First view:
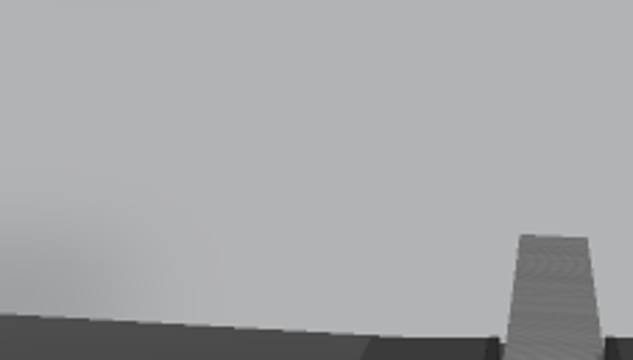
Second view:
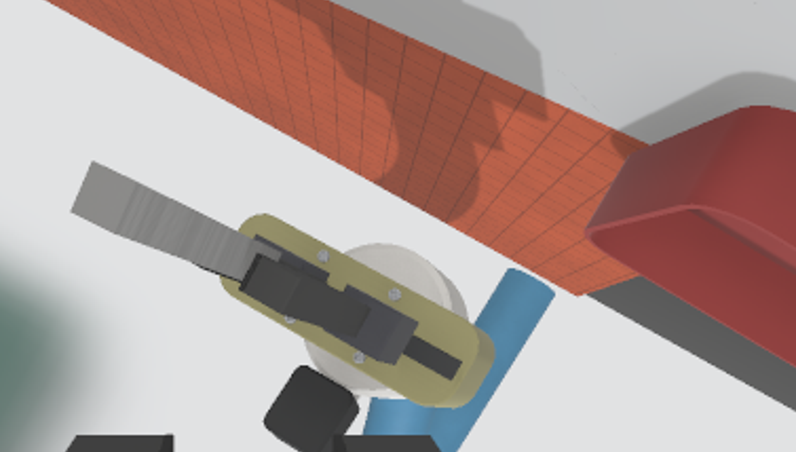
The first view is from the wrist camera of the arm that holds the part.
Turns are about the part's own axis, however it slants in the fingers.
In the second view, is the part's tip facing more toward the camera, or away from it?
Toward
